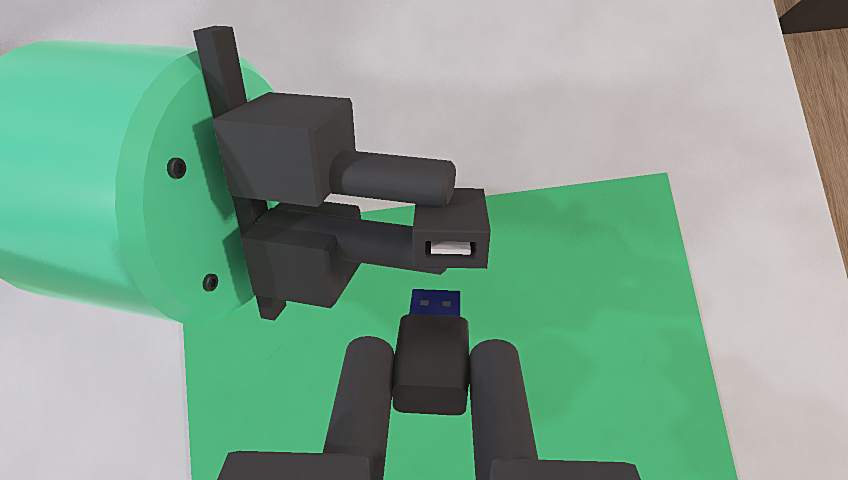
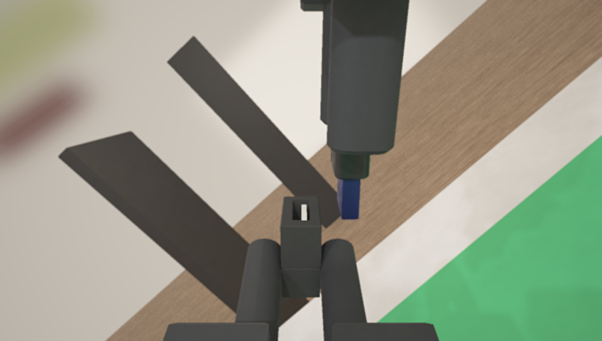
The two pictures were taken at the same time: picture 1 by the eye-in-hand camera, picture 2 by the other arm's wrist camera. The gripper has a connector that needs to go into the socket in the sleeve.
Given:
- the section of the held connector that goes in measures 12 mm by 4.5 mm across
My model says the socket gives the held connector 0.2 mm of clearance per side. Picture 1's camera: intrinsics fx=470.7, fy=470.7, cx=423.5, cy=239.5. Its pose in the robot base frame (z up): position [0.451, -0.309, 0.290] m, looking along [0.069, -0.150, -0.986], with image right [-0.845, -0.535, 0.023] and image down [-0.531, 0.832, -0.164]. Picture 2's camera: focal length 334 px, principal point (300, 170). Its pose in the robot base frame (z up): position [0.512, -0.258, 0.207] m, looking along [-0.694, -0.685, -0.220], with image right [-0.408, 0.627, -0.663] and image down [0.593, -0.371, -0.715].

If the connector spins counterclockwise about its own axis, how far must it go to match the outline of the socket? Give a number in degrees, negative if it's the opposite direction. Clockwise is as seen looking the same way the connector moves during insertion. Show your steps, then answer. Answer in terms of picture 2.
Across its tip, its midline runs from (339, 209) to (355, 208)
Matched to the socket, that would run from (339, 209) to (355, 208)
So it's rolled about 0°
Answer: 0
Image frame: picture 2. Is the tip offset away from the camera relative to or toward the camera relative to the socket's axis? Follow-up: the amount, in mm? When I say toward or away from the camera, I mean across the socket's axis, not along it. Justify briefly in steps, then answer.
Picture 2: tip at (347, 209), socket at (300, 209)
Picture 1: tip at (436, 296), socket at (450, 250)
Let g be the gap along the axis, d the offset away from picture 2's camera, and s the offset to the right in picture 2
s ≈ 13.0 mm
In picture 2 it looks 0.1 mm out along the axis: 0.89 g + 0.46 d - 0.03 s = 0.1
In picture 1 it looks -3.9 mm across the axis (right is positive): 0.99 d - 0.13 s = -3.9
Solving: g = 1.7 mm, d = -2.2 mm
Answer: toward, 2.2 mm
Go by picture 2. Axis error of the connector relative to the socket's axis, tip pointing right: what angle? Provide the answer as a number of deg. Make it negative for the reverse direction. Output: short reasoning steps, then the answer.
Tip at (347, 209)
10 mm back along its center line: (348, 175)
If it were straight, that would be at (349, 175)
The difference has a component of 0.9 px left
At about 3.82 px/mm, that's 0.9 / 3.82 = 0.2 mm
Its rear end leans asin(0.2 / 10) = 1° that way, so its tip points right
Answer: 1
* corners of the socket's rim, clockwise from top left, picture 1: (424, 241), (477, 242), (476, 259), (424, 258)
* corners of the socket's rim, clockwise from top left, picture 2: (292, 200), (309, 200), (310, 220), (291, 220)
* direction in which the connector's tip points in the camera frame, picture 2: [0.02, 0.93, 0.38]
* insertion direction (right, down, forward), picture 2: [0.00, 0.94, 0.35]
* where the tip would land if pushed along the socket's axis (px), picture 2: (347, 215)
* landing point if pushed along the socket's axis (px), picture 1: (436, 291)
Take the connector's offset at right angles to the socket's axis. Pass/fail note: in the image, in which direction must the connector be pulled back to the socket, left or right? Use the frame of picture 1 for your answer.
Right
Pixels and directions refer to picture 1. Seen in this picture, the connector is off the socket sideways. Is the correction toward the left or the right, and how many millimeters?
Toward the right, 3.6 mm
